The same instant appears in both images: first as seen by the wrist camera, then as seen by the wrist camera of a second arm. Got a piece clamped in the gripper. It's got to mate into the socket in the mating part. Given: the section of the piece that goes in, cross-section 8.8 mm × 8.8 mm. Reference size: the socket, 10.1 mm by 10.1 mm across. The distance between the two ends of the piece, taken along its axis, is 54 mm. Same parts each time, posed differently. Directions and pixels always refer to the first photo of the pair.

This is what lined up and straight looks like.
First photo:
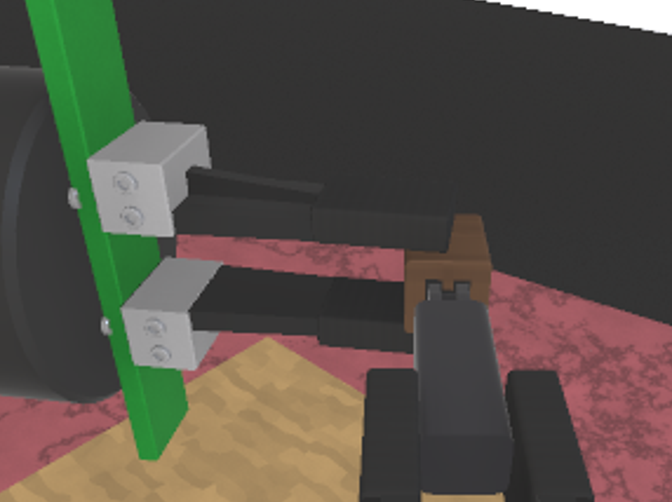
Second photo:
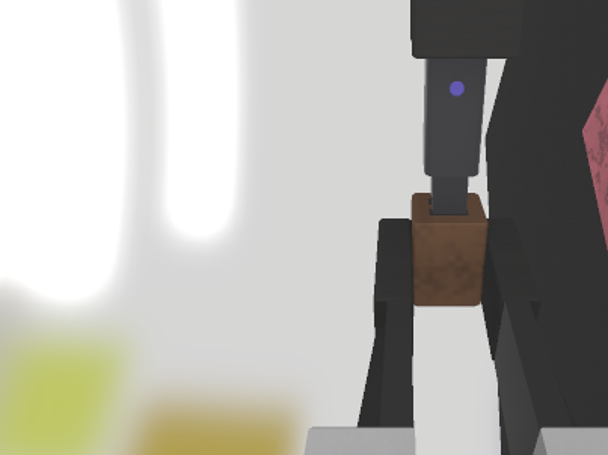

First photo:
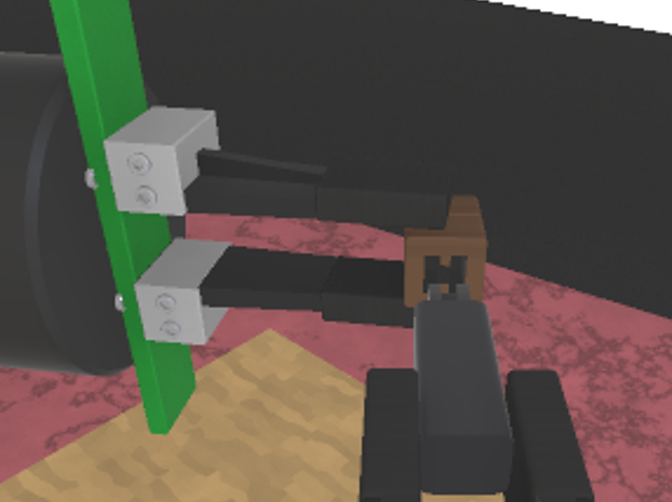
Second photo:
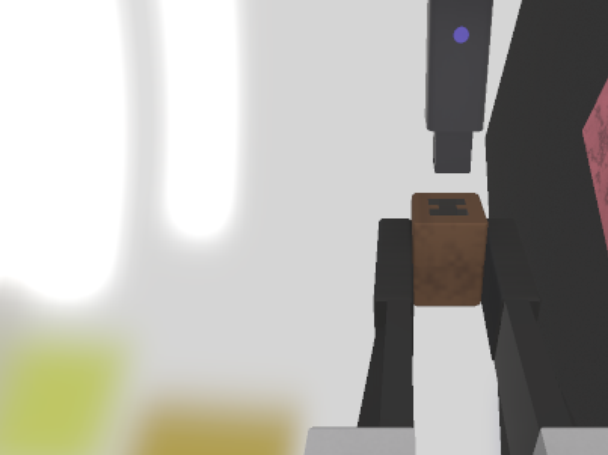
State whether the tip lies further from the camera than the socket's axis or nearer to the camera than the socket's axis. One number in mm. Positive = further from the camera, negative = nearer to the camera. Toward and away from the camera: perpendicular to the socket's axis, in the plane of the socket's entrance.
0
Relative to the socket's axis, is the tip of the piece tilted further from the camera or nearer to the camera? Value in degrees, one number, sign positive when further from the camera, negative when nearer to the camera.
0
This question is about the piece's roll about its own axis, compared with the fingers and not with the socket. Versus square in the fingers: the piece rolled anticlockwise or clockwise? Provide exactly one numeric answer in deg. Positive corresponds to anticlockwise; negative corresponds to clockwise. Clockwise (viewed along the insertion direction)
0
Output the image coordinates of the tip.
(447, 299)
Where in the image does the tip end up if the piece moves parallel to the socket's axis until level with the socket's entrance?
(444, 275)

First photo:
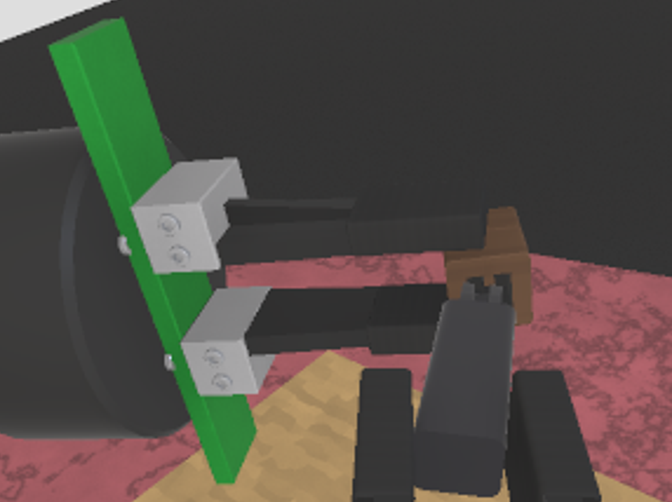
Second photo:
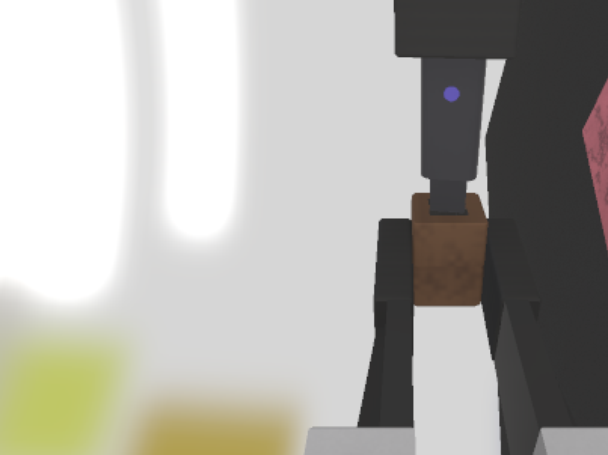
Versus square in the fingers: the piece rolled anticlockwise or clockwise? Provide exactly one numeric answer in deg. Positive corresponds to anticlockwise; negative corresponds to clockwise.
0
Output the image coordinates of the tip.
(481, 300)
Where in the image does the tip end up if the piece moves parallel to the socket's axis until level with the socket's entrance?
(480, 295)

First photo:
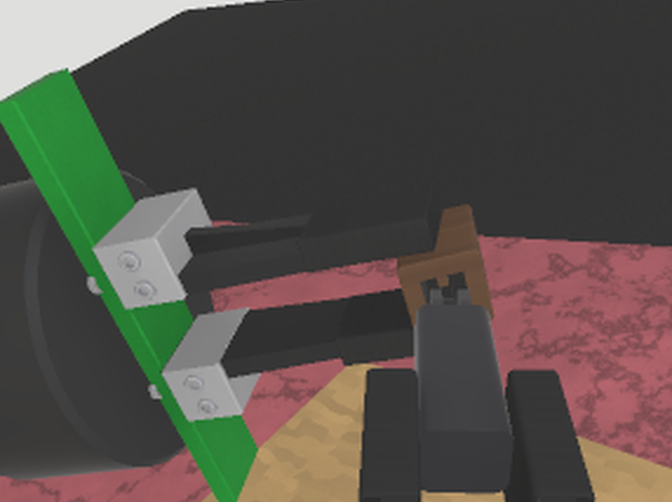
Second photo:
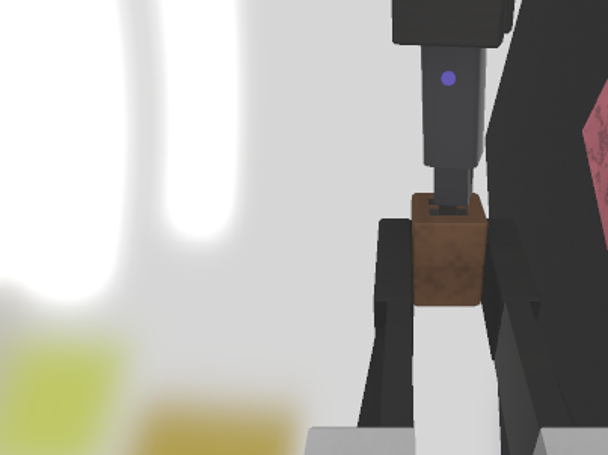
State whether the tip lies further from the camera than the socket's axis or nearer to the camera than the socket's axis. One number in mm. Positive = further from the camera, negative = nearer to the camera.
1
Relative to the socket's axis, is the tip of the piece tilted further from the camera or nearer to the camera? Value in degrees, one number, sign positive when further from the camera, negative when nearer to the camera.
2
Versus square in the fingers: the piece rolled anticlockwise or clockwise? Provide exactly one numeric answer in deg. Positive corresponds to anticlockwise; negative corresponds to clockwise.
0
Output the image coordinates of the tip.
(448, 306)
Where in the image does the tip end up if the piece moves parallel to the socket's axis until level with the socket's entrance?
(448, 300)

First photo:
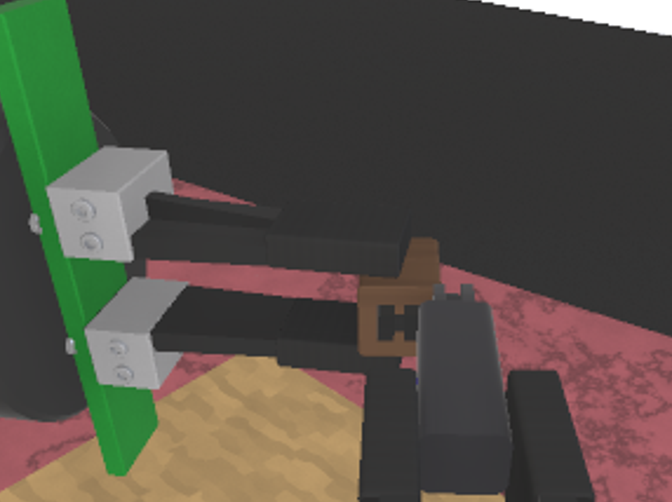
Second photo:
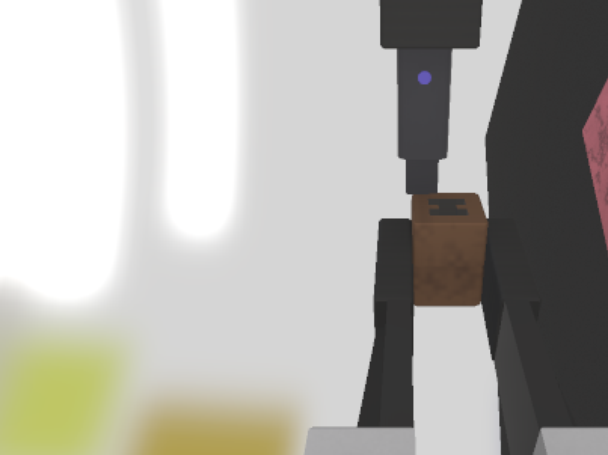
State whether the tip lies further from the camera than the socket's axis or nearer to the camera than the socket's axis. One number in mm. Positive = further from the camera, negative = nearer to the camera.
-6
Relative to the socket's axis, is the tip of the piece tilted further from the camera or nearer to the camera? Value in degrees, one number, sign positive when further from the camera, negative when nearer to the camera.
0
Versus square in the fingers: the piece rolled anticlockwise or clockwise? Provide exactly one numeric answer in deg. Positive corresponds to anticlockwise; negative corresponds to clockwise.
0
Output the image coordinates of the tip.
(452, 300)
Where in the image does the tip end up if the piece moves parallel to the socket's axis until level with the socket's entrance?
(452, 299)
